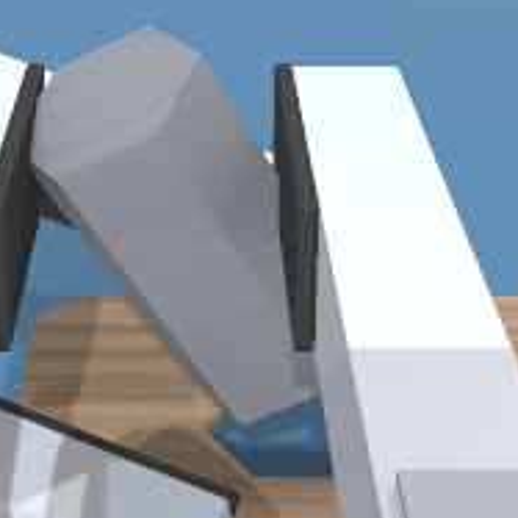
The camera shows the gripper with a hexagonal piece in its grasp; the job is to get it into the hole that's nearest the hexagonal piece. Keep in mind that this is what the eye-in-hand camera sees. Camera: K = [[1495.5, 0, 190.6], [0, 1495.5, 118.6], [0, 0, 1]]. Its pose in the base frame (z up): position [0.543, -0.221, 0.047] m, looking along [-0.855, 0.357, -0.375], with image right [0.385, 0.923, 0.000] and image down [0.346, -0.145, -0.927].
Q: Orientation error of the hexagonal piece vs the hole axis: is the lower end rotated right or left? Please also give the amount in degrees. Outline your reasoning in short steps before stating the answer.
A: Lower end at (277, 346)
30 mm back along its center line: (121, 124)
If it were straight, that would be at (284, 44)
The difference has a component of 155.8 px left
At about 11.76 px/mm, that's 155.8 / 11.76 = 13.2 mm
Its rear end leans asin(13.2 / 30) = 26° that way, so its lower end points right
So: right, 26°
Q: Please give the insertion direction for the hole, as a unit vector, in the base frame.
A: [0.00, 0.00, -1.00]
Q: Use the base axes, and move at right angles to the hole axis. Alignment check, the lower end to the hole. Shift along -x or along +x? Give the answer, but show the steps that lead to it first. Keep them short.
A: Move right ≈ 2.4 mm, along [0.45, 0.89, 0.00]
Move farther from the camera ≈ -1.4 mm, along [-0.89, 0.45, 0.00]
x: 2.4 × 0.45 + -1.4 × -0.89 = 2.3 mm
So: +x
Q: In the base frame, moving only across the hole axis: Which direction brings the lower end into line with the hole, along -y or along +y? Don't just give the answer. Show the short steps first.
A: Move right ≈ 2.4 mm, along [0.45, 0.89, 0.00]
Move farther from the camera ≈ -1.4 mm, along [-0.89, 0.45, 0.00]
y: 2.4 × 0.89 + -1.4 × 0.45 = 1.5 mm
So: +y
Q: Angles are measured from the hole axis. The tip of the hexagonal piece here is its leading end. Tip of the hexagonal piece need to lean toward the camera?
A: Yes
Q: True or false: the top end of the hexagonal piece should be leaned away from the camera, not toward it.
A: True
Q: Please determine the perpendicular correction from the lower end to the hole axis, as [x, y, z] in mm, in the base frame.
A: [2.4, 1.5, 0.0]
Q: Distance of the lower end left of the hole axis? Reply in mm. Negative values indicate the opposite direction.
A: 2.4
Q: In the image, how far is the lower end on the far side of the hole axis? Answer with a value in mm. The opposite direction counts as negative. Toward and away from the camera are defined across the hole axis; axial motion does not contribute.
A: 1.4
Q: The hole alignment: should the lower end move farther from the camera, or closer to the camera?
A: closer
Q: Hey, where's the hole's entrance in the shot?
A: (300, 424)
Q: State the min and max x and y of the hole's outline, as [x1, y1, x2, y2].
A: [208, 378, 393, 474]
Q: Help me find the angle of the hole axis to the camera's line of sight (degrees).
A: 57°
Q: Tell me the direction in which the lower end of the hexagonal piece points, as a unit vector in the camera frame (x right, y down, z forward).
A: [0.46, 0.70, 0.55]
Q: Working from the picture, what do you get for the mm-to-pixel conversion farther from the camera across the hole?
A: 5.9
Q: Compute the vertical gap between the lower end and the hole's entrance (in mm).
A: 7.6 mm
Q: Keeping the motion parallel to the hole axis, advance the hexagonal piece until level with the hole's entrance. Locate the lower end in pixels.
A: (275, 414)
